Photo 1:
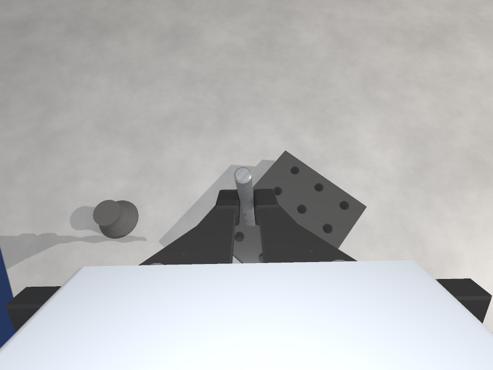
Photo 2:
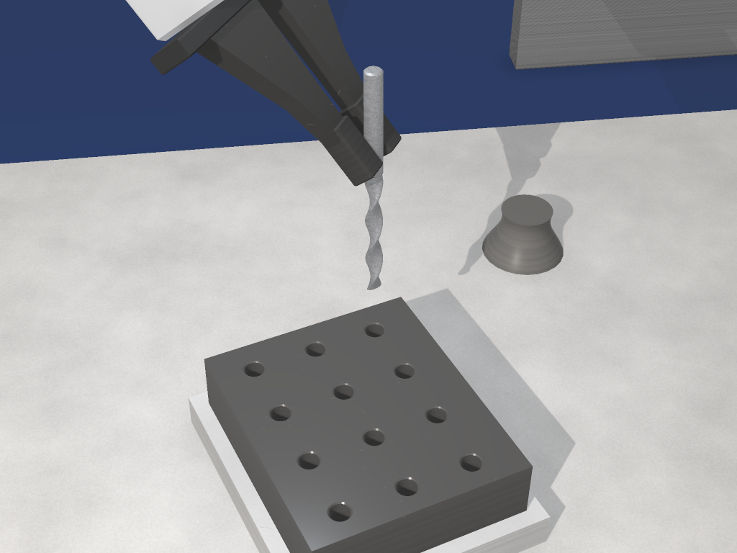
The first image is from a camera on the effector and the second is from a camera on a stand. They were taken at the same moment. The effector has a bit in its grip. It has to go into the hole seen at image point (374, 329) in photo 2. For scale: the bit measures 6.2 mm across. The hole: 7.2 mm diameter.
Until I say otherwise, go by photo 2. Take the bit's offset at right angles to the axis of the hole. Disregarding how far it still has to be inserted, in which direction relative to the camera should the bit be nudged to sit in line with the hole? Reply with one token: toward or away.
away

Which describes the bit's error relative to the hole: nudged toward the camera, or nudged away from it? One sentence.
It's nudged toward the camera.

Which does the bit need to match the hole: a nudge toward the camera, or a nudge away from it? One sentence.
It needs a nudge away from the camera.

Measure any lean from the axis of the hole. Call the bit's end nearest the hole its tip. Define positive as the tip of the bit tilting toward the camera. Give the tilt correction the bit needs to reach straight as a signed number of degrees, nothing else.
-3
